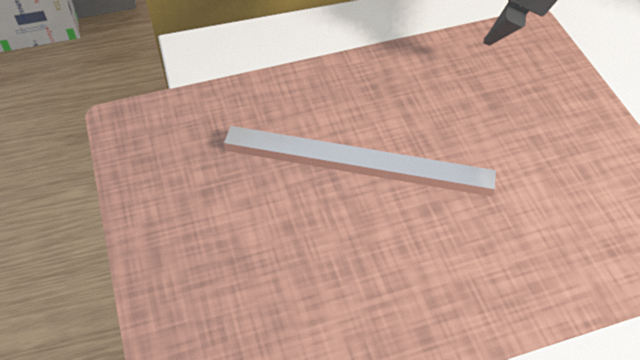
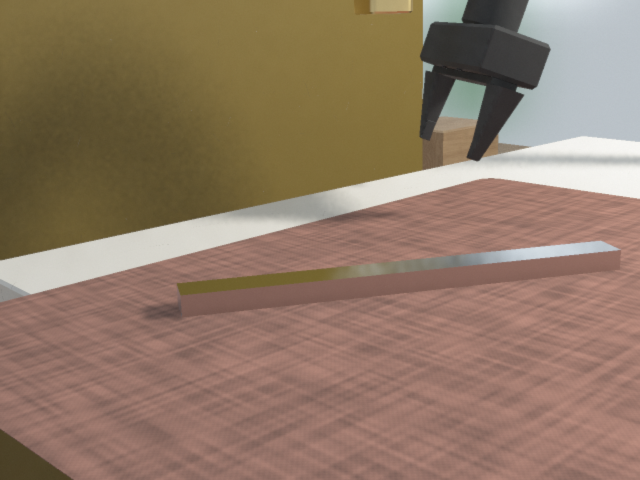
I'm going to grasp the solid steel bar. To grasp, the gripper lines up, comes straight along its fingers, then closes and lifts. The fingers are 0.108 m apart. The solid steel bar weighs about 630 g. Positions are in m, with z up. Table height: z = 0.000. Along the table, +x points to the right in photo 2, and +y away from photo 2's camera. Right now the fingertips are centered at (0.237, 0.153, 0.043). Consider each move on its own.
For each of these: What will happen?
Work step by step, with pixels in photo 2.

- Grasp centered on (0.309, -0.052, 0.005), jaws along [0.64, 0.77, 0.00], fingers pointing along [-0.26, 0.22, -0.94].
Open fingertips: (566, 278) and (635, 238)
Their height above the table: 0.005 m
Way in: clear.
The fingers overlap it by 0.010 m from their tips.
They meet a corner or a slope.
That's too steep for friction to hold.
Answer: It slips out as the fingers close.

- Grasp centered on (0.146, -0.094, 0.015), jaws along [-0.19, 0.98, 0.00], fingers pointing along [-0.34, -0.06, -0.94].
Open fingertips: (330, 243) and (370, 295)
Their height above the table: 0.015 m
Way in: clear.
Between the pads: nothing. They close 0.001 m short of it.
Answer: The fingers miss it, and close on air.

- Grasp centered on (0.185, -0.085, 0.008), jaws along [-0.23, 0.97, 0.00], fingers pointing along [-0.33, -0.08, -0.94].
Open fingertips: (386, 249) and (445, 300)
Their height above the table: 0.008 m
Way in: clear.
The fingers overlap it by 0.006 m from their tips.
Width at the pads: 0.022 m
Once gripped, the pads press on it head-on.
Weight: about 630 g
Center of mass: (407, 276)
The pads can hold that.
Answer: It's held firmly, and lifts cleanly.

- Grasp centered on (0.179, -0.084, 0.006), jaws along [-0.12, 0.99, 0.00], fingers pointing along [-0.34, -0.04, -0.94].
Open fingertips: (386, 252) and (423, 305)
Their height above the table: 0.006 m
Way in: clear.
The fingers overlap it by 0.009 m from their tips.
Width at the pads: 0.024 m
Once gripped, the pads press on it about 5° from head-on.
Weight: about 630 g
Center of mass: (407, 276)
The pads can hold that.
Answer: It's held firmly, and lifts cleanly.

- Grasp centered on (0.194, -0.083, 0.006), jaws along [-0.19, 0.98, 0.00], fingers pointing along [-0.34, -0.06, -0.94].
Open fingertips: (403, 251) and (458, 302)
Their height above the table: 0.006 m
Way in: clear.
The fingers overlap it by 0.009 m from their tips.
Width at the pads: 0.023 m
Once gripped, the pads press on it head-on.
Weight: about 630 g
Center of mass: (407, 276)
The pads can hold that.
Answer: It's held firmly, and lifts cleanly.

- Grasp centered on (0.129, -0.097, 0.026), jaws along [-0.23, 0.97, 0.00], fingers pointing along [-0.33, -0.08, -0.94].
Open fingertips: (300, 230) and (342, 279)
Their height above the table: 0.026 m
Way in: clear.
Between the pads: nothing. They close 0.012 m short of it.
Answer: The fingers miss it, and close on air.

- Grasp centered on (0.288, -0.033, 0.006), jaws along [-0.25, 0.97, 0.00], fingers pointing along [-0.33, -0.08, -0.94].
Open fingertips: (525, 229) and (608, 271)
Their height above the table: 0.006 m
Way in: clear.
The fingers overlap it by 0.009 m from their tips.
Width at the pads: 0.023 m
Once gripped, the pads press on it about 5° from head-on.
Weight: about 630 g
Center of mass: (407, 276)
That's more twist than the pads can resist.
Answer: It swings in the fingers, since they grip too far from its center of mass.

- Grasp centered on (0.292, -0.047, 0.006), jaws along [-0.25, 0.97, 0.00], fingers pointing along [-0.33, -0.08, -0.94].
Open fingertips: (535, 234) and (622, 278)
Their height above the table: 0.006 m
Way in: clear.
The fingers overlap it by 0.009 m from their tips.
Width at the pads: 0.023 m
Once gripped, the pads press on it head-on.
Weight: about 630 g
Center of mass: (407, 276)
That's more twist than the pads can resist.
Answer: It swings in the fingers, since they grip too far from its center of mass.
